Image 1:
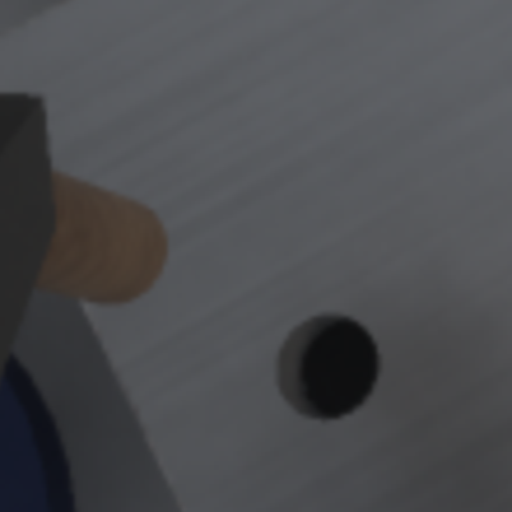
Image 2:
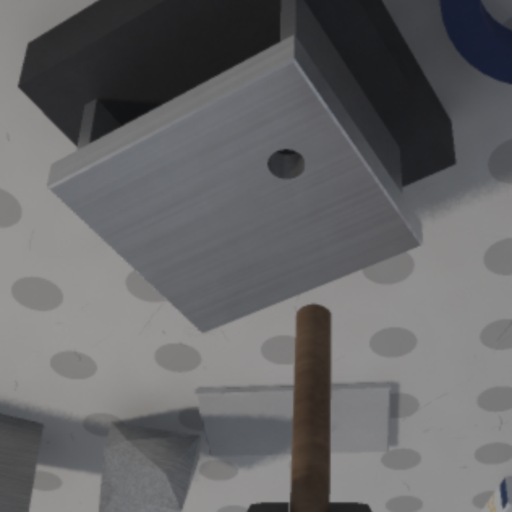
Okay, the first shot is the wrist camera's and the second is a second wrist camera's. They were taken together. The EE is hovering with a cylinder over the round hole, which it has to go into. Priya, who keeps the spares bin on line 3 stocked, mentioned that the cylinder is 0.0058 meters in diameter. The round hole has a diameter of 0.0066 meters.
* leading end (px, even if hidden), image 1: x=117, y=252
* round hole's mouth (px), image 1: x=327, y=366
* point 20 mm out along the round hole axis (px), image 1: x=241, y=355
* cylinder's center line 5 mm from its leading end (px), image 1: x=89, y=243
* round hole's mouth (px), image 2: x=286, y=164
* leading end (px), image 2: x=313, y=313
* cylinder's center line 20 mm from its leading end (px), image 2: x=311, y=416
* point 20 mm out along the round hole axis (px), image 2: x=285, y=249
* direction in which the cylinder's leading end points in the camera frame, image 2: [0.02, -0.86, 0.51]
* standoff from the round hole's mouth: 29.0 mm
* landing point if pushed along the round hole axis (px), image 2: x=313, y=187
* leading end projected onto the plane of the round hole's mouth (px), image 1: x=260, y=284
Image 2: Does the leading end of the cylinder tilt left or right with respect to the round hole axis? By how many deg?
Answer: 1 deg right
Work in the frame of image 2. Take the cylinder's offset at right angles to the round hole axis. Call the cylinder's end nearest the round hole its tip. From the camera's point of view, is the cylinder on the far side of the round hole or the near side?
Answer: The far side
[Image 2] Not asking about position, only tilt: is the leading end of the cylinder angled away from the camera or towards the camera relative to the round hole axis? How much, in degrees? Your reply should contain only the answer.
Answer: 1 deg towards
